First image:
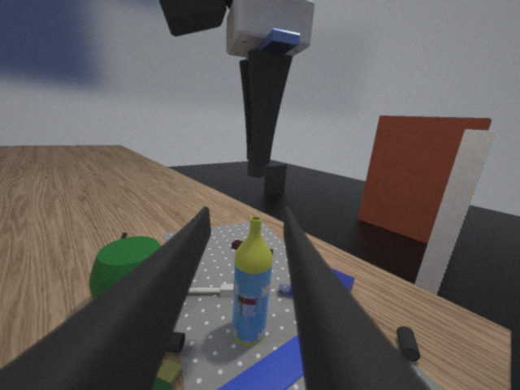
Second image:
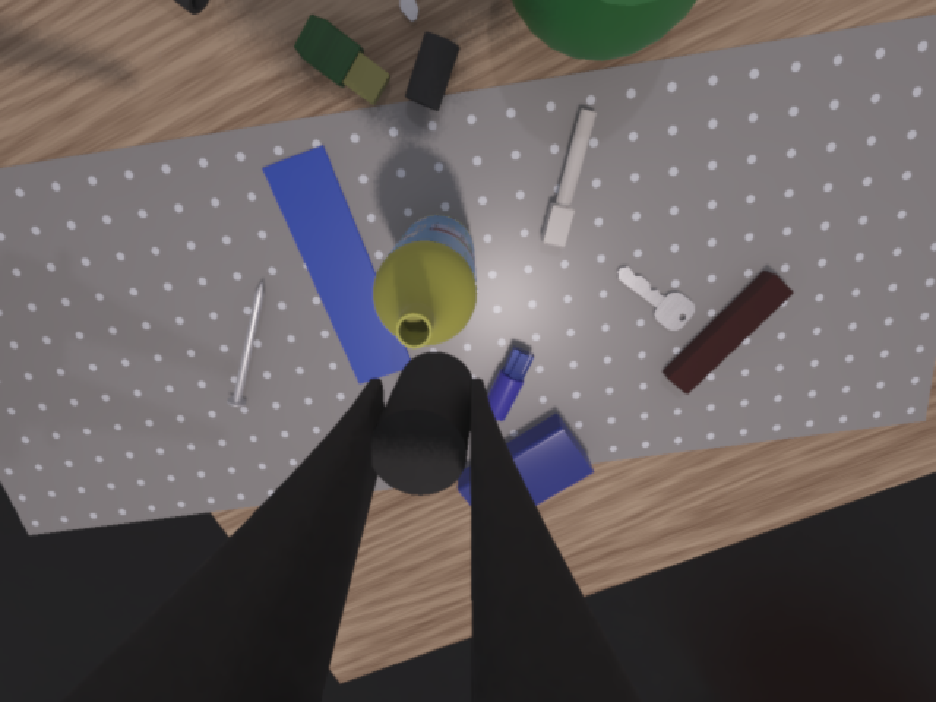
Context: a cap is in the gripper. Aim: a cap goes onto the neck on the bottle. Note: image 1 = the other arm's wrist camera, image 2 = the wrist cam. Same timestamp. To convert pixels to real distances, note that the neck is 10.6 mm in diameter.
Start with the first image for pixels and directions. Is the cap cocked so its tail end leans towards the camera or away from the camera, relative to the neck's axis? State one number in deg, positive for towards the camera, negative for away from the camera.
3
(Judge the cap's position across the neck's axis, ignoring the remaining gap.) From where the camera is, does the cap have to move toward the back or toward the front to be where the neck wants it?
front
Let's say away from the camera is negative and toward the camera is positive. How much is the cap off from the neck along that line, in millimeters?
-8 mm
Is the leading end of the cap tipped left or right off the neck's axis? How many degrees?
1° left
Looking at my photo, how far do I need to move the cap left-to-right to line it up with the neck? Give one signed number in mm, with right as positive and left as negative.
+2 mm
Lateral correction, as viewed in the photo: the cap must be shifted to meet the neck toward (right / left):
Right
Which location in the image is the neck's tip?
[256, 218]
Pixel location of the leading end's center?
[256, 175]
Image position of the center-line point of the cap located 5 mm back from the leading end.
[256, 169]
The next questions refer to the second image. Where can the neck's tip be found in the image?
[413, 331]
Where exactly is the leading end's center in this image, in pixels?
[436, 387]
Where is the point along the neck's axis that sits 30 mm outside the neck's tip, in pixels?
[401, 371]
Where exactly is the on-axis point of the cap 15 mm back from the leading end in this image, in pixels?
[427, 419]
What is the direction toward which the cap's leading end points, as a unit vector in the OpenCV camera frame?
[0.06, -0.34, 0.94]
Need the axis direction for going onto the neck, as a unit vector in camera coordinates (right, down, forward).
[0.00, -0.34, 0.94]
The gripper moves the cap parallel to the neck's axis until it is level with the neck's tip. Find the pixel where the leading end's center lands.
[444, 331]
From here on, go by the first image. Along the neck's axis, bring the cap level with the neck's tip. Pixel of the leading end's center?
[253, 214]
